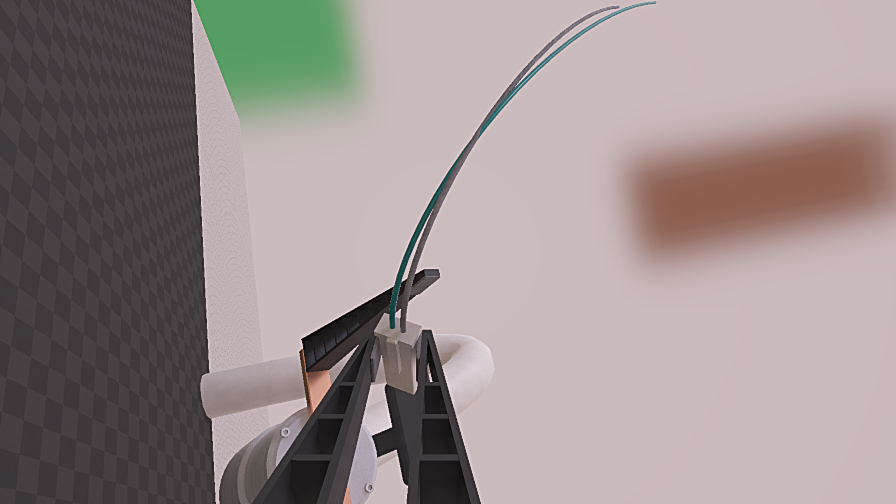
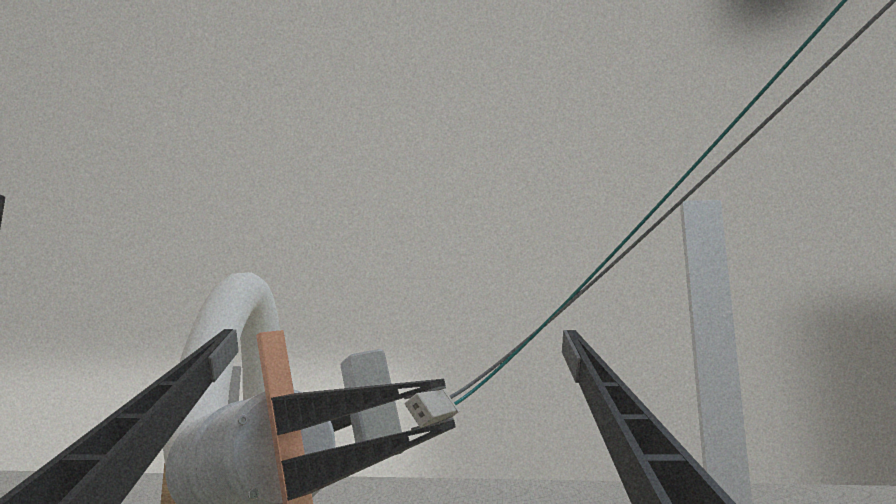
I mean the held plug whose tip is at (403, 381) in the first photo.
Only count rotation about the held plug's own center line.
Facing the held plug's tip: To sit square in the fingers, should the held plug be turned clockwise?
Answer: Yes
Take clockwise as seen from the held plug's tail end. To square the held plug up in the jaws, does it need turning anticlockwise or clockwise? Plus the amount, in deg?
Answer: Anticlockwise, 22.2°
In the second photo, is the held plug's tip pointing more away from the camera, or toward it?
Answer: Toward
